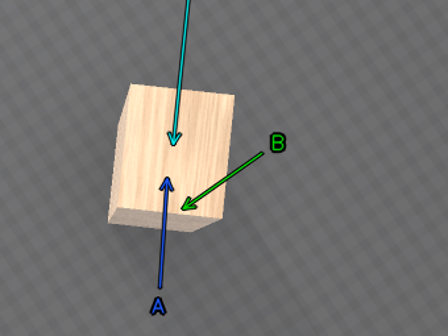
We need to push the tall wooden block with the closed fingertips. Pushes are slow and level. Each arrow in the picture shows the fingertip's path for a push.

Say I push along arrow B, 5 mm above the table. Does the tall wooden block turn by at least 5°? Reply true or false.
true
